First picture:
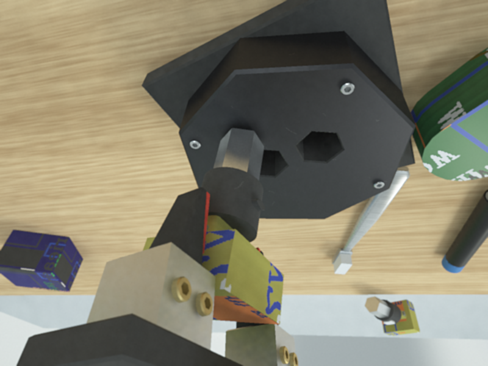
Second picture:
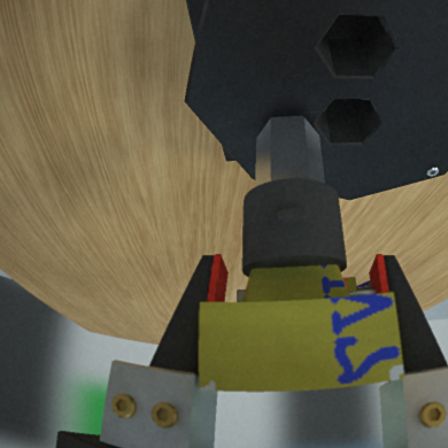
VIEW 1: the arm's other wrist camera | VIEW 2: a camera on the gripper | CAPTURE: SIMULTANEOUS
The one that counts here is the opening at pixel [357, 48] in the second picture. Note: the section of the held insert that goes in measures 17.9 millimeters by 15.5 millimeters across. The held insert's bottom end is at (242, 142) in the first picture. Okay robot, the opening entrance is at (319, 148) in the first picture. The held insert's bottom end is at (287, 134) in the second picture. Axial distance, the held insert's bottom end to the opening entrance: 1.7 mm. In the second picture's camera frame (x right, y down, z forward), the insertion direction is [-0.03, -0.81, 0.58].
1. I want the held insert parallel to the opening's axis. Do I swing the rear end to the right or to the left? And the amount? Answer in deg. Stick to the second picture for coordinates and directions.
1° left
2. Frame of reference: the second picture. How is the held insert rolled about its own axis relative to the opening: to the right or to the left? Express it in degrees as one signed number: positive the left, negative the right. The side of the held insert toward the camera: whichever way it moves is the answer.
-1
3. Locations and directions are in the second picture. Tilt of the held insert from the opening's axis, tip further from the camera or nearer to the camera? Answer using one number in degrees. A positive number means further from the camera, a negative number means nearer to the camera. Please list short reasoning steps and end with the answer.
If it were straight, the held insert would be seen about 43° from end-on
It's seen about 49° from end-on
Its rear end leans 49 - 43 = 6° further from the camera, so its tip points nearer to the camera
So: -6
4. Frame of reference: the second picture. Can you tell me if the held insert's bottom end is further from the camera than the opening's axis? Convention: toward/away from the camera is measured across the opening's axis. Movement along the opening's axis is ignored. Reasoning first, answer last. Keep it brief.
The second picture: tip at (287, 134), opening at (357, 48)
The first picture: tip at (242, 142), opening at (319, 148)
Let g be the gap along the axis, d the offset away from the second picture's camera, and s the offset to the right in the second picture
s ≈ -21.0 mm
In the second picture it looks 16.1 mm out along the axis: 0.5 g + 0.84 d + 0.23 s = 16.1
In the first picture it looks -6.5 mm out along the axis: 0.71 g + 0.25 d + 0.66 s = -6.5
Solving: g = 2.0 mm, d = 23.7 mm
So: yes
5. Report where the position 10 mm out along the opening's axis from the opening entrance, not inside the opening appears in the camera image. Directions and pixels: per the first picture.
(321, 166)
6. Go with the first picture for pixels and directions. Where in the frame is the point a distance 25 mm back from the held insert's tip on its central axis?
(231, 193)
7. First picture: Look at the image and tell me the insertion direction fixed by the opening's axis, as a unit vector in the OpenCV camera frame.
[0.07, -0.78, 0.62]
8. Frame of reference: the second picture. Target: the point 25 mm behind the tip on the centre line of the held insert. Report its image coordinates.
(291, 212)
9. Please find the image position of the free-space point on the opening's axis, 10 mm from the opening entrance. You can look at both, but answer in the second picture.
(365, 69)
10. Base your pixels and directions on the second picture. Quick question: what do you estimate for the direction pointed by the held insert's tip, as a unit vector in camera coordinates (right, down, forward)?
[-0.06, -0.87, 0.50]
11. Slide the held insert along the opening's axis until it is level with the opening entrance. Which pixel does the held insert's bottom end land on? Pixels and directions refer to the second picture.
(287, 130)
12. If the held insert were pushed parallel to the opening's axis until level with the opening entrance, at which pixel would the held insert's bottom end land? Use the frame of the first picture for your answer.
(242, 139)
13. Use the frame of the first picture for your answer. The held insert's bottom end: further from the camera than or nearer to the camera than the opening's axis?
nearer
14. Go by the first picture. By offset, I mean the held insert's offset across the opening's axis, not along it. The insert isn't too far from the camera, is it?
No, it isn't.
